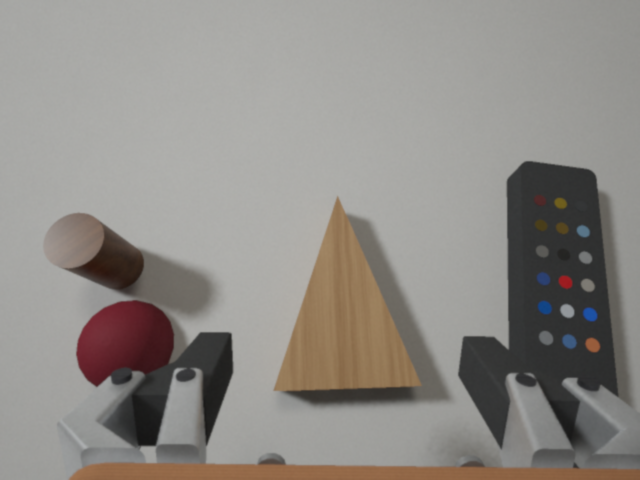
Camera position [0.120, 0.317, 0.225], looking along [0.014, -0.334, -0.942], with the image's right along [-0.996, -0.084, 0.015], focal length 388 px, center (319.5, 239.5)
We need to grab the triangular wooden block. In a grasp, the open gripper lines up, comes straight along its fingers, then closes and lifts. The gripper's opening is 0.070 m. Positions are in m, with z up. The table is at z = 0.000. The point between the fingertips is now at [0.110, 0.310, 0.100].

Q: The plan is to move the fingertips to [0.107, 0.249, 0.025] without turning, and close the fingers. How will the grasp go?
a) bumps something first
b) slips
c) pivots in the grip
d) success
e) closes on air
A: b

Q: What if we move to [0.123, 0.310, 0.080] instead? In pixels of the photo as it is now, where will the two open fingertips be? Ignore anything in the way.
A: [208, 353] and [404, 356]

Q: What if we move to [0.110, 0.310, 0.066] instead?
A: [250, 358] and [428, 361]
